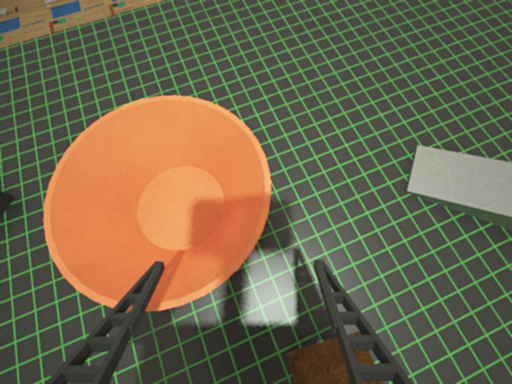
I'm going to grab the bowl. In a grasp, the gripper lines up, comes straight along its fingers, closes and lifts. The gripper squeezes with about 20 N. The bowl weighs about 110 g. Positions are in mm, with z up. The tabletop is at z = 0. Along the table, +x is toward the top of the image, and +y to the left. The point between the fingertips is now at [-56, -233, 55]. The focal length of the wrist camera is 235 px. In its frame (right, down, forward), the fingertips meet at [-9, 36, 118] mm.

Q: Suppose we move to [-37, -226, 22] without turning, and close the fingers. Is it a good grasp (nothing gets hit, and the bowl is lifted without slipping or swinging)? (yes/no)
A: no

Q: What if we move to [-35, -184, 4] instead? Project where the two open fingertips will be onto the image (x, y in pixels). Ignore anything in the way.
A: [128, 236] and [229, 235]

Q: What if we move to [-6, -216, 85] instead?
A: [116, 147] and [283, 145]

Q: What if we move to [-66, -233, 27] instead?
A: [180, 282] and [304, 281]

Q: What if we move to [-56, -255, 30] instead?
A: [217, 265] and [341, 264]

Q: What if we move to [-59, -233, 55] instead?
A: [163, 271] and [314, 269]

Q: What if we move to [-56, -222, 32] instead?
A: [161, 264] and [286, 263]

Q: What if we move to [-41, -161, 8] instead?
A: [93, 243] and [197, 242]

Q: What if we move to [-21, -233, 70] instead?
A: [161, 189] and [315, 187]
